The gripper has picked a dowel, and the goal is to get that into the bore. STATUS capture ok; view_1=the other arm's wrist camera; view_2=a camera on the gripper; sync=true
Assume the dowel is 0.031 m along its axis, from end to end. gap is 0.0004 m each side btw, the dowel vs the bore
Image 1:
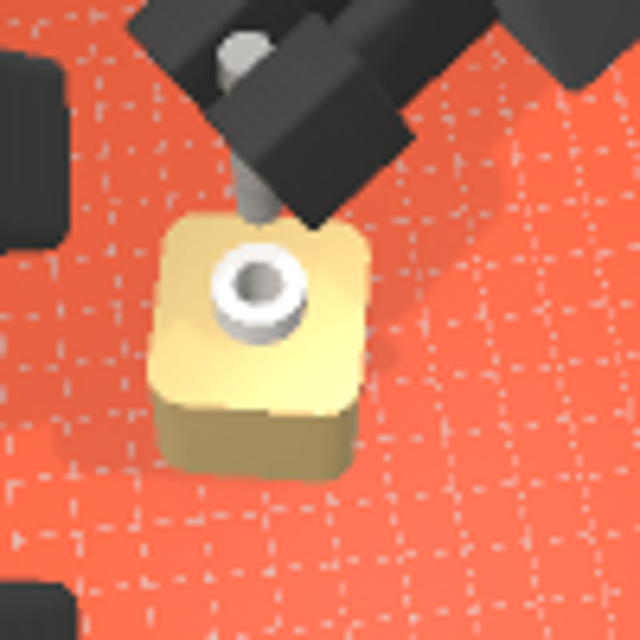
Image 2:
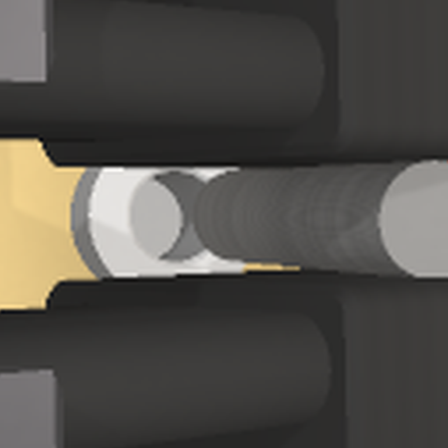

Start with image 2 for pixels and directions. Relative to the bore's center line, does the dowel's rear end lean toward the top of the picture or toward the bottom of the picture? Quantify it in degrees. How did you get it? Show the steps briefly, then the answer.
Leading end at [237, 215]
30 mm back along its center line: [423, 220]
If it were straight, that would be at [412, 200]
The difference has a component of 19.2 px toward the bottom of the picture
At about 19.66 px/mm, that's 19.2 / 19.66 = 1.0 mm
Its rear end leans asin(1.0 / 30) = 2° that way, so its leading end points toward the top of the picture
Answer: 2° down

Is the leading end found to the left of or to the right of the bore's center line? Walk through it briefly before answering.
Leading end at [237, 215], bore at [176, 215]
Gap along the axis ≈ 18.1 mm
Pushed straight in, it lands at [165, 222]
Its miss has a component of 11.7 px to the left
Scale that way ≈ 13.52 px/mm
Offset = 11.7 / 13.52 = 0.9 mm
Answer: left

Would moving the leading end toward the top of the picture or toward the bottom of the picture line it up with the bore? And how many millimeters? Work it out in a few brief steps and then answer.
Leading end at [237, 215], bore at [176, 215]
Gap along the axis ≈ 18.1 mm
Pushed straight in, it lands at [165, 222]
Its miss has a component of 6.2 px toward the bottom of the picture
Scale that way ≈ 13.53 px/mm
Offset = 6.2 / 13.53 = 0.5 mm
Answer: 0.5 mm up
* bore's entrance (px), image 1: [258, 282]
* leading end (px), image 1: [259, 205]
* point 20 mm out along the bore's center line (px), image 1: [256, 203]
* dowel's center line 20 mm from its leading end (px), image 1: [251, 112]
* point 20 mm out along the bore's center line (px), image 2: [259, 208]
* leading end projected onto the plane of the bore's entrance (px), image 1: [262, 277]

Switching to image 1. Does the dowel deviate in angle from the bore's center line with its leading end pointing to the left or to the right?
right

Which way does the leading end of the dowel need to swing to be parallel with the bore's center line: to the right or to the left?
left
